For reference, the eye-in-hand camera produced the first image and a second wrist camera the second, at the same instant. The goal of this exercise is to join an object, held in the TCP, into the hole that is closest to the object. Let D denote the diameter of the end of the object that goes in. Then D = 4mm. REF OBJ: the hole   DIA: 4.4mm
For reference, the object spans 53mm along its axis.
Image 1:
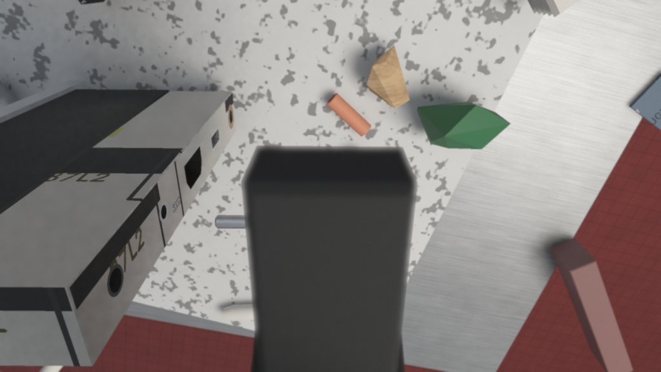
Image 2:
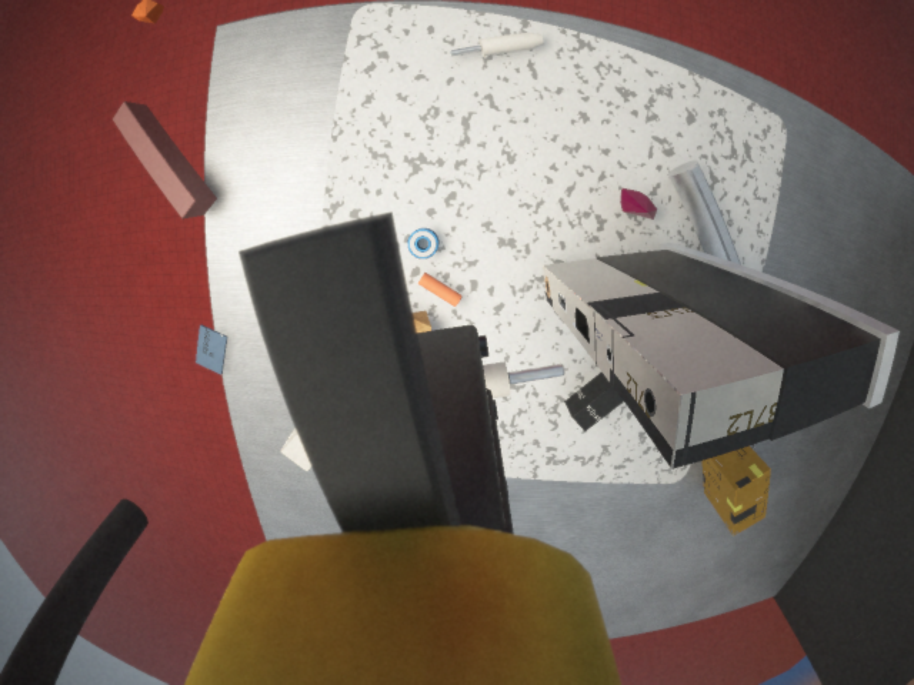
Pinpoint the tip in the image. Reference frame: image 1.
(216, 221)

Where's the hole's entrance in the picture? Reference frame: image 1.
(163, 212)

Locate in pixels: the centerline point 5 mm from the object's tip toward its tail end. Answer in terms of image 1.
(233, 221)

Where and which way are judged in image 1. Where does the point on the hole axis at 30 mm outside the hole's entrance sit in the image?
(262, 212)

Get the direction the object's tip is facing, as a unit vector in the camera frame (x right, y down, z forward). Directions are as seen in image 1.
[-1.00, -0.01, 0.00]

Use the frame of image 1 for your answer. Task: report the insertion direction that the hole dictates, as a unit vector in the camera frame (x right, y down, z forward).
[-1.00, -0.01, 0.00]

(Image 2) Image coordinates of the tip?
(564, 369)

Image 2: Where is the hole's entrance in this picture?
(609, 354)

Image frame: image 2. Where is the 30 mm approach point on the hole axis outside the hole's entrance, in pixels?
(521, 369)

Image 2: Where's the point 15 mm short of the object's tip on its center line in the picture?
(517, 377)

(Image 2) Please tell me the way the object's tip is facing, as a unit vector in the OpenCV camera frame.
[0.99, -0.15, -0.06]

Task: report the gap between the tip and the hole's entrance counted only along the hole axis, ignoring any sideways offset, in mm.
17.2

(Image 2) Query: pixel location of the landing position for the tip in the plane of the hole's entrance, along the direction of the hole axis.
(614, 360)

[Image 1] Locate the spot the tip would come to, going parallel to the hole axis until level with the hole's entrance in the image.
(157, 221)

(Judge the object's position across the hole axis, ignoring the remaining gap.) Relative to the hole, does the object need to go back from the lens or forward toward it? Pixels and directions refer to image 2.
Back from the lens, 4.8 mm.

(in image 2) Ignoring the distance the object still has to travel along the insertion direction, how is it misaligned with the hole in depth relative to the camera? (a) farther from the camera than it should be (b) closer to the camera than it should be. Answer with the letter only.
b

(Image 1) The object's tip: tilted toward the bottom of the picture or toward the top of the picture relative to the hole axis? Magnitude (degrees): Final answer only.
0°

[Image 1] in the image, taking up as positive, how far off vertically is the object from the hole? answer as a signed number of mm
-2.7 mm
